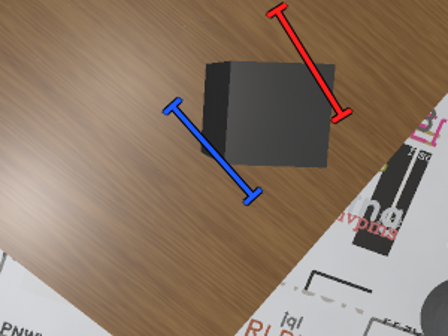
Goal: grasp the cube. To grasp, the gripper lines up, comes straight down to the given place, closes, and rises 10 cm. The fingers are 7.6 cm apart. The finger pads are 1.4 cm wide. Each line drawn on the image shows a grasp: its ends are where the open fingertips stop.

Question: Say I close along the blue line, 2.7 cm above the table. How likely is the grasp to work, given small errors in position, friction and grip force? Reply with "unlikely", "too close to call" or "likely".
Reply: unlikely
